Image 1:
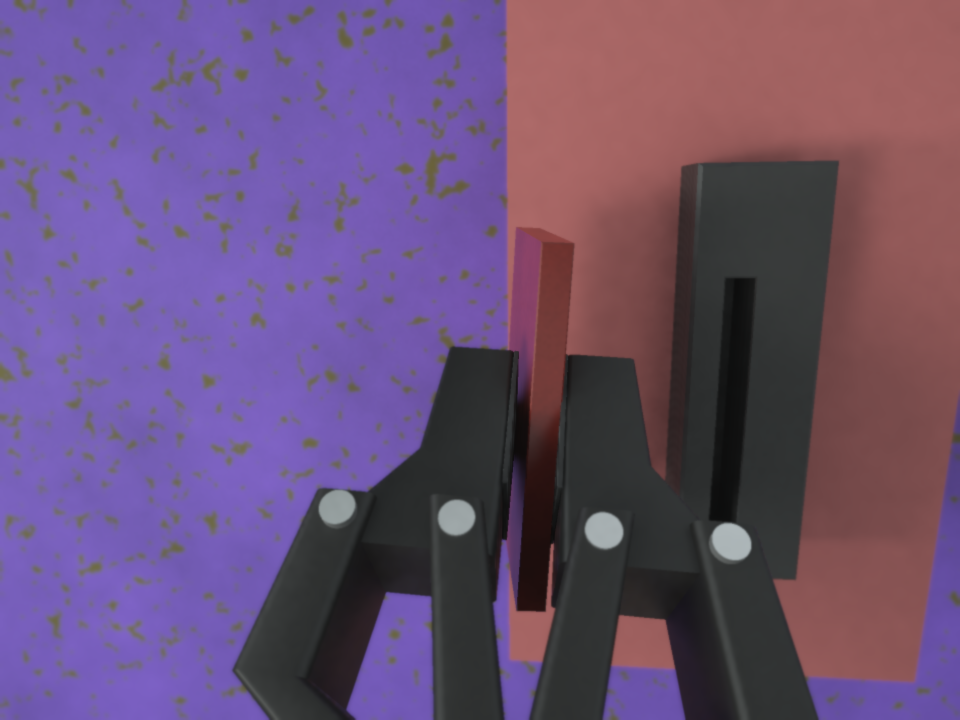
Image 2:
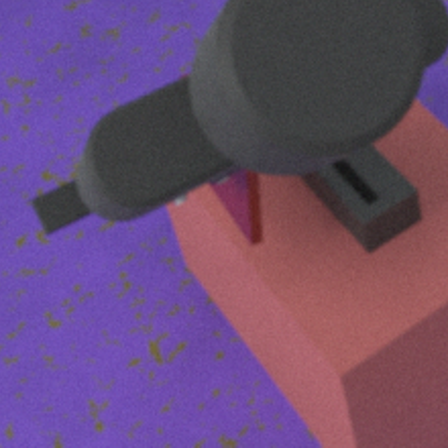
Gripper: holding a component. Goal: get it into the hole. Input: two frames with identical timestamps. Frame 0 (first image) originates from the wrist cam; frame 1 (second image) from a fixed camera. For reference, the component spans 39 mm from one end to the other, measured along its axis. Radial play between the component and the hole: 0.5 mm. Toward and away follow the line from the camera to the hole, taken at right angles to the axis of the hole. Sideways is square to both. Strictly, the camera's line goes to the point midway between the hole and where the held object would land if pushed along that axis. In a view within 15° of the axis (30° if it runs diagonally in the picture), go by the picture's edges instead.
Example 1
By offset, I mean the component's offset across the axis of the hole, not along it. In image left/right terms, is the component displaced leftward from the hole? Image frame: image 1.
Yes

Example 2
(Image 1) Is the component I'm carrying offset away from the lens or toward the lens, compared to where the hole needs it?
It's offset toward the lens.

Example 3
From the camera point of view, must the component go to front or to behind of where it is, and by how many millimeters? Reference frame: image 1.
To behind, 23.2 mm

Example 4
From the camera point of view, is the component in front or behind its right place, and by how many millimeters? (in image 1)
In front, 23.2 mm

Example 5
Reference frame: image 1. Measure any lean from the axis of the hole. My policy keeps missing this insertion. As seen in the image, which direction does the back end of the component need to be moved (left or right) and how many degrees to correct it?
Left, 8 degrees

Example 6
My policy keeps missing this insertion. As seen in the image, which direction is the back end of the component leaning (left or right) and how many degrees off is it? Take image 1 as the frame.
Right, 8 degrees

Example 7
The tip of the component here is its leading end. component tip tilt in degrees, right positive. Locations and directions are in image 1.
-8

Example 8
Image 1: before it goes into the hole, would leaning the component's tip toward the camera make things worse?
yes

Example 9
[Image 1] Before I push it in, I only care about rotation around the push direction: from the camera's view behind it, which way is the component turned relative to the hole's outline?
Clockwise

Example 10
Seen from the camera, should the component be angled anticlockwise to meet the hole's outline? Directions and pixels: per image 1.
Yes
